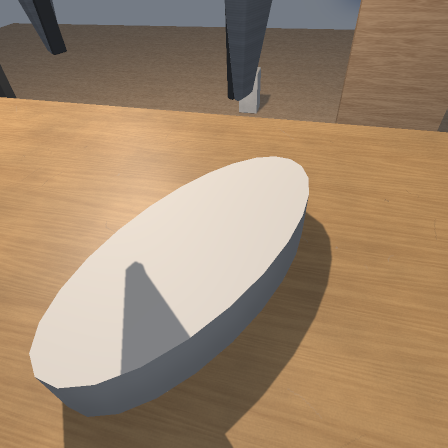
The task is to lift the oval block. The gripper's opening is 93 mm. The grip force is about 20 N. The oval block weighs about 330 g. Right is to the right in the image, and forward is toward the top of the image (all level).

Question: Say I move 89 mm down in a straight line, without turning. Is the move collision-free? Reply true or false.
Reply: false
